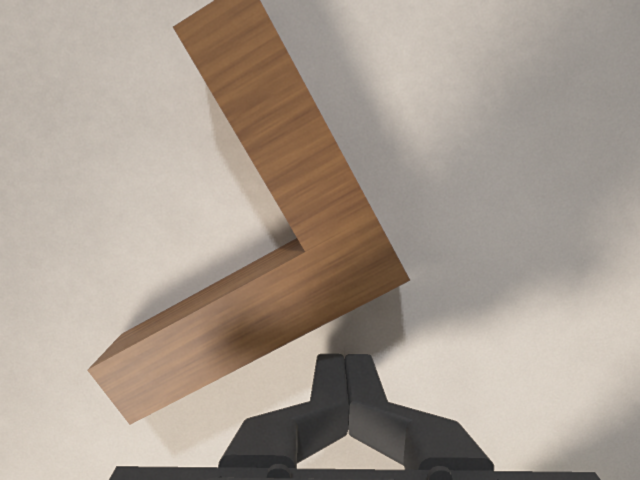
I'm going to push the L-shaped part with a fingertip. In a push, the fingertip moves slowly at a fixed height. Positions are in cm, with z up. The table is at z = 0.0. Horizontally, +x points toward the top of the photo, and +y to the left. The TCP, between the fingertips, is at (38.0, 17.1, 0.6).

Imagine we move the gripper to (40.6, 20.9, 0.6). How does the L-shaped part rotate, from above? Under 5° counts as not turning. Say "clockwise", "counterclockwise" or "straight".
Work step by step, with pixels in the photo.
The push goes from (343, 370) to (223, 297).
In the photo, it goes mostly left.
The center of mass is at (262, 240). Projected to the push's height, it's at (264, 235).
The push's line passes below the center of mass.
Pushing left, below the center of mass, turns it clockwise.
Answer: clockwise

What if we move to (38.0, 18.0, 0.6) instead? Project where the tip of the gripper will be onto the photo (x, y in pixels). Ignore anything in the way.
(316, 370)
